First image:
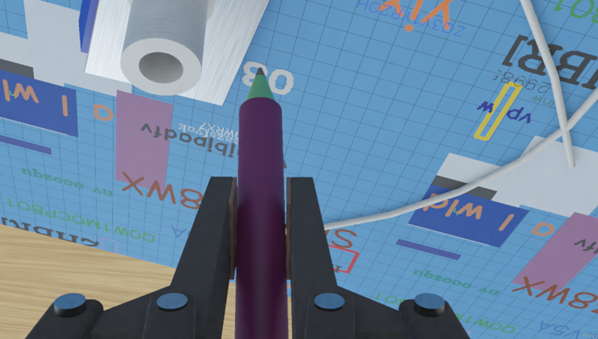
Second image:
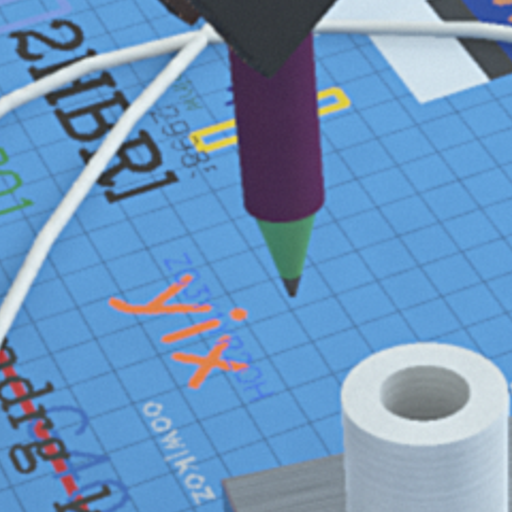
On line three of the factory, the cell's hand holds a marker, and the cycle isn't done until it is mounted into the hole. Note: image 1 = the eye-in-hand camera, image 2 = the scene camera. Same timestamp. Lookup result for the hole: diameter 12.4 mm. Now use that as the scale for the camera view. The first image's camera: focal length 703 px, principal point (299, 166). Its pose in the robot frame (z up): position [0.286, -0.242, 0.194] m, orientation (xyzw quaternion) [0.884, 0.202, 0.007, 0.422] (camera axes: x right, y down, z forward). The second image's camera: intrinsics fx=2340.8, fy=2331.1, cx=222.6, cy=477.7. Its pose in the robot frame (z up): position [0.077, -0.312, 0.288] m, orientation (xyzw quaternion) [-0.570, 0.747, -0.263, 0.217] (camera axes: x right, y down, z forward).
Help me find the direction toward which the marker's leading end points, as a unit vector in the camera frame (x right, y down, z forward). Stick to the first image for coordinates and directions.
[-0.04, -0.80, 0.60]

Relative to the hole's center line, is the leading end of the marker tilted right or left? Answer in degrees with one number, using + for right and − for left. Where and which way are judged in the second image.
1.1

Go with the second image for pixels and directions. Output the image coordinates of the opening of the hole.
(424, 392)

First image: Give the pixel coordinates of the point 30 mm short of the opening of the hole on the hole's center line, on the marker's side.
(148, 152)

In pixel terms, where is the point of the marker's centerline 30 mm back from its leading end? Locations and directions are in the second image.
(276, 111)

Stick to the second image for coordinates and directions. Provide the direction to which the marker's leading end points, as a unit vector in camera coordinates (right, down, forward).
[0.09, 0.77, 0.63]

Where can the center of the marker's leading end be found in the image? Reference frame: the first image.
(260, 68)

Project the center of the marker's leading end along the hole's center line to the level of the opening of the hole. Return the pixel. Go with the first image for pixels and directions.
(260, 63)

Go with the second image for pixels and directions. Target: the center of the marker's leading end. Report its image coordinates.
(292, 295)

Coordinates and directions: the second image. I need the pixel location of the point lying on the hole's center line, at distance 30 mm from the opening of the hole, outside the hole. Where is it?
(420, 207)

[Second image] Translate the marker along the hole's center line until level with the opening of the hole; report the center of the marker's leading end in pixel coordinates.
(293, 305)

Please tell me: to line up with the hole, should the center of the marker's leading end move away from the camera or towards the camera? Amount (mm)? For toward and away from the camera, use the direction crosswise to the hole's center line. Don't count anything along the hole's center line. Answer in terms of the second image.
towards, 22 mm

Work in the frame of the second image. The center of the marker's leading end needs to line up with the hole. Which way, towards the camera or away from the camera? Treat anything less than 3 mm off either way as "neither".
towards

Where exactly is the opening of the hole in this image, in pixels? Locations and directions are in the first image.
(161, 68)

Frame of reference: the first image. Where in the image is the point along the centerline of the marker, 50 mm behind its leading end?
(261, 220)

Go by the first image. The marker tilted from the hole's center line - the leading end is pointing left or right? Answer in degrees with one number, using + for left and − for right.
1.3

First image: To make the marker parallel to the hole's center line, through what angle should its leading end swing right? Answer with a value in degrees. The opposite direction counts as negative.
1.3
